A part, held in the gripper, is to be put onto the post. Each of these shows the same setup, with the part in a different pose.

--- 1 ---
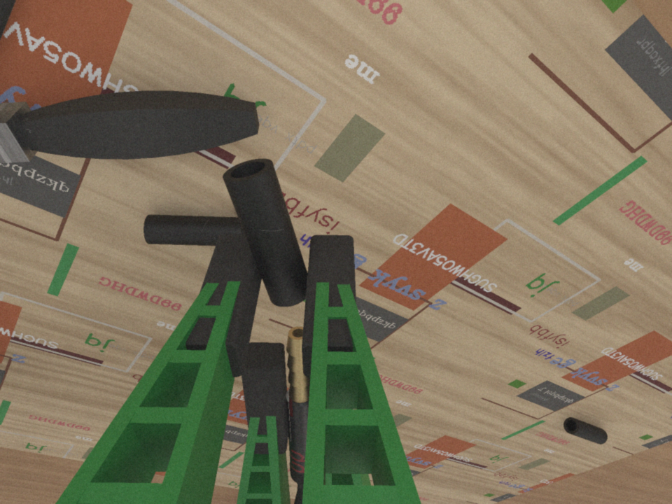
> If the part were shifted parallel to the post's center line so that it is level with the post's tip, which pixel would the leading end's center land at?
x=293, y=336

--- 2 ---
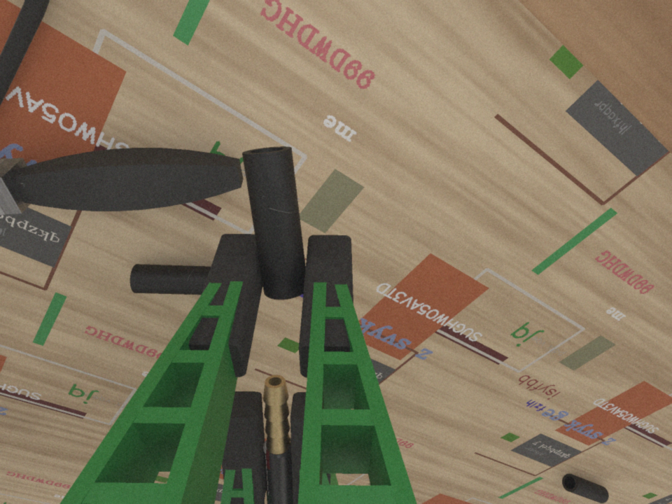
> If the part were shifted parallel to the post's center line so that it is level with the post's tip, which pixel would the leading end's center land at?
x=289, y=382

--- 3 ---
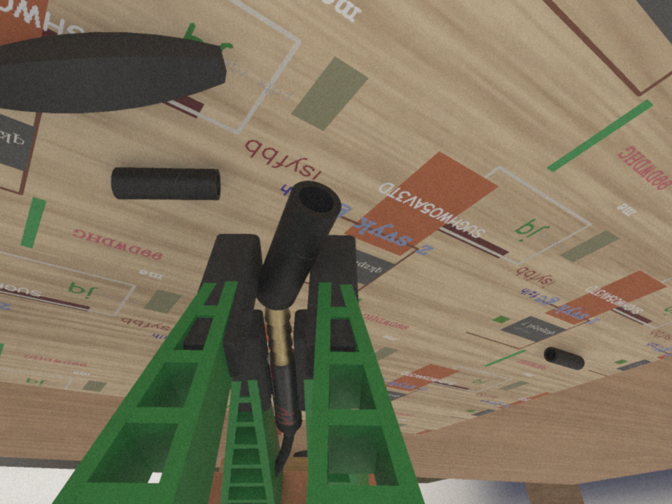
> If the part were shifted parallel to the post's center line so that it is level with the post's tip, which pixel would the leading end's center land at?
x=276, y=302

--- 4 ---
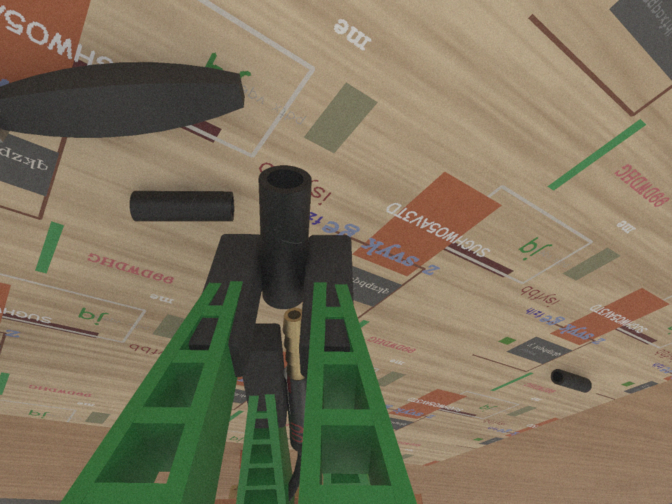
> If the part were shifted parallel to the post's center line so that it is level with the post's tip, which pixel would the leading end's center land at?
x=286, y=319

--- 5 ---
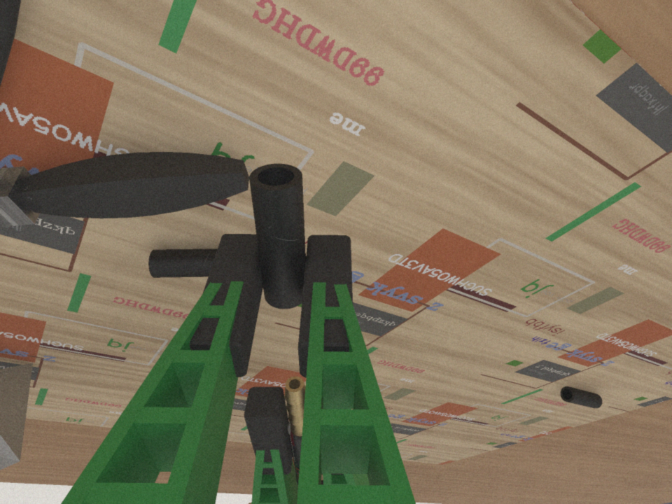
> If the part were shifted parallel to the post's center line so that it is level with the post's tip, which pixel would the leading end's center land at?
x=297, y=376

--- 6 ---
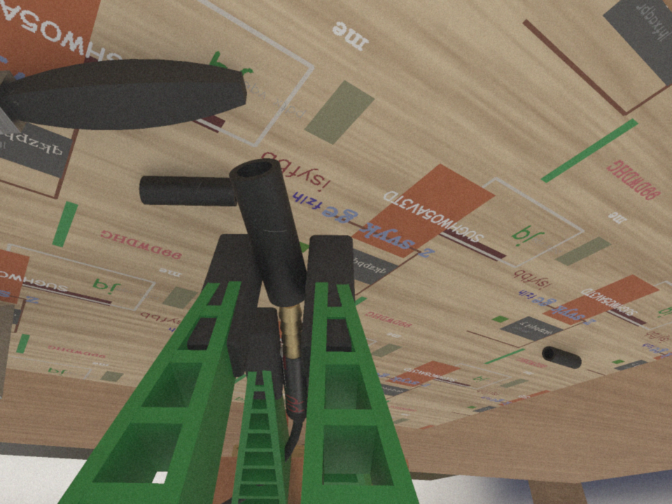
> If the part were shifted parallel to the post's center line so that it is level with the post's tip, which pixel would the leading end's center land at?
x=293, y=332

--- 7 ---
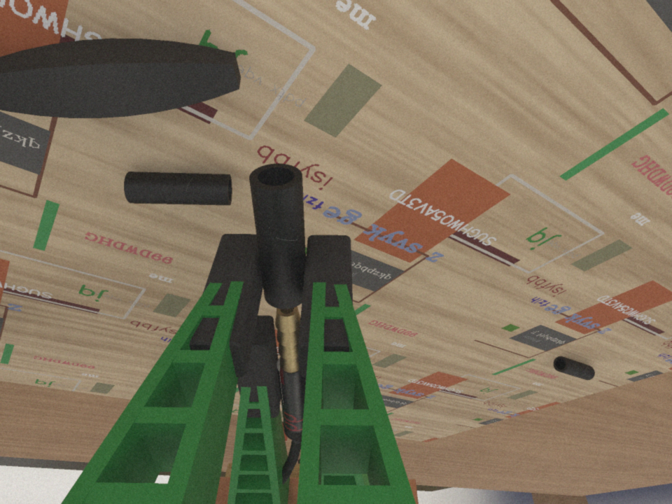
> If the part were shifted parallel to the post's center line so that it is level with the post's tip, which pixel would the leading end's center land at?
x=287, y=308

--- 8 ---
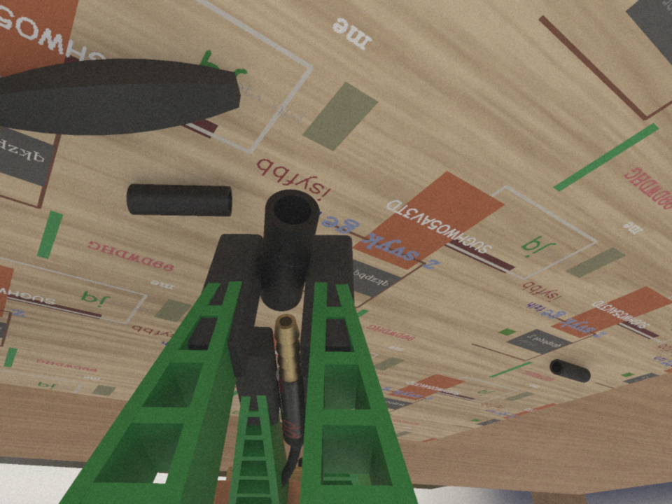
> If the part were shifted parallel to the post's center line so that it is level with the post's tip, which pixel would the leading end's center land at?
x=283, y=315
